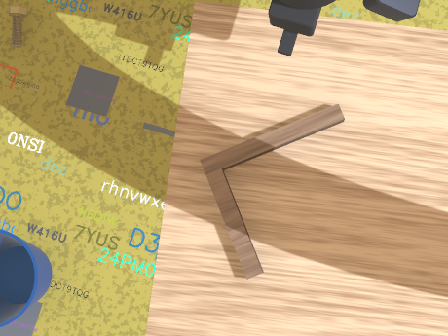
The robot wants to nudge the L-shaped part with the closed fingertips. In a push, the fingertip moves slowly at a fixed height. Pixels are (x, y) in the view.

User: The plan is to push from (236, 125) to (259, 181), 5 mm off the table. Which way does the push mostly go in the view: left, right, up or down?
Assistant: down

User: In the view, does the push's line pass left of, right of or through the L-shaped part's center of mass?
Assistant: Through it

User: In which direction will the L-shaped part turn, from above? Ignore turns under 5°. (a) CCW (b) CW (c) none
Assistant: c
